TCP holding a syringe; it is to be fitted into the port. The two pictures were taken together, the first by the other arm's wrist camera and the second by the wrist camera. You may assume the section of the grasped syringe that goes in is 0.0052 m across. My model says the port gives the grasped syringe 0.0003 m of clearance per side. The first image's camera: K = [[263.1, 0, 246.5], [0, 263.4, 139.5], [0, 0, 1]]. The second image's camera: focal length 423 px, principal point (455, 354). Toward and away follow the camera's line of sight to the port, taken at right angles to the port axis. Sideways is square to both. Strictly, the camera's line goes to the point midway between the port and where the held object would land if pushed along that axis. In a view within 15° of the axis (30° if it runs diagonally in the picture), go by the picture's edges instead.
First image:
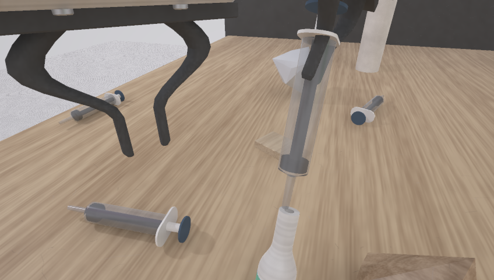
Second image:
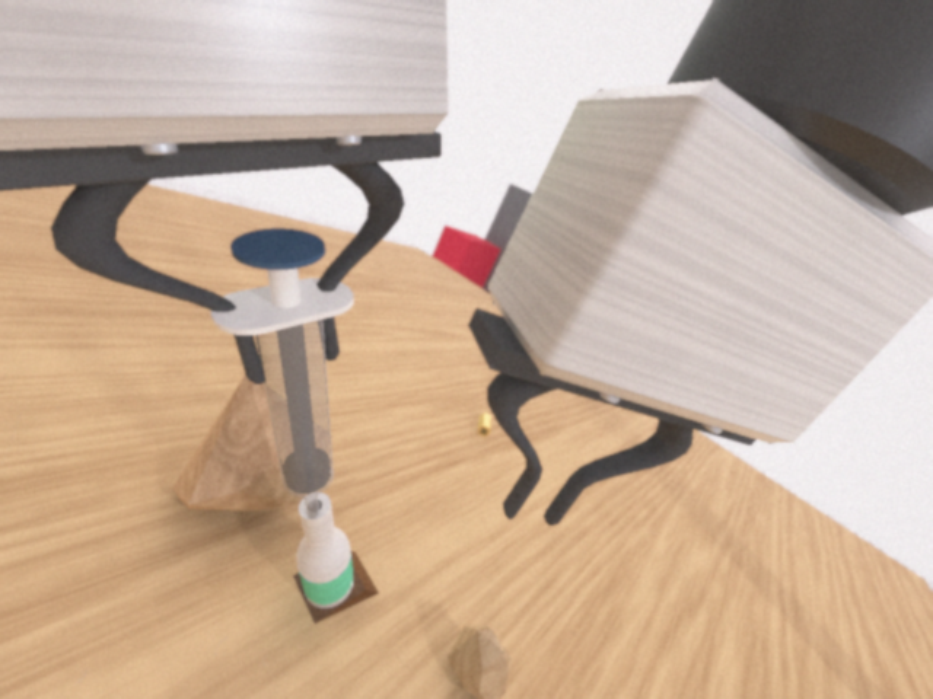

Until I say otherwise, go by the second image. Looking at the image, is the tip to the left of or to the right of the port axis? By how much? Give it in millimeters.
1 mm left

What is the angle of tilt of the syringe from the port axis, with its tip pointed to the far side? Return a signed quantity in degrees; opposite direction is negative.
-1

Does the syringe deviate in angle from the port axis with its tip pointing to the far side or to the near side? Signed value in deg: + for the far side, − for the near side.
-1

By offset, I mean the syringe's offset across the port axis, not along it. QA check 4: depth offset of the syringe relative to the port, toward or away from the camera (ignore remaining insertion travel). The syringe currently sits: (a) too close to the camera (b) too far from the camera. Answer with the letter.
a

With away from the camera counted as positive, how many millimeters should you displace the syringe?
3 mm

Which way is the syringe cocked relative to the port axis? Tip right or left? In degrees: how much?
2° left

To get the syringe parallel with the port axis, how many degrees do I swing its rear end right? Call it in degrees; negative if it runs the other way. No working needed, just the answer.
-2
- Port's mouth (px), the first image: (289, 210)
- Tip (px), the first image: (285, 207)
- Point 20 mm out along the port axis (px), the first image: (296, 177)
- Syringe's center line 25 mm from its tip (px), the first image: (293, 166)
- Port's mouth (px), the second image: (314, 505)
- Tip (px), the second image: (313, 513)
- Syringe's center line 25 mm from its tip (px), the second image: (308, 472)
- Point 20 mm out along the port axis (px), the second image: (309, 474)
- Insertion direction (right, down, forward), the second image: [-0.10, 0.78, 0.62]
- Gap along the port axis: 0 mm
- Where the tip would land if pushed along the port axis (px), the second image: (313, 514)
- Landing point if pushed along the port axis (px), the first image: (285, 208)
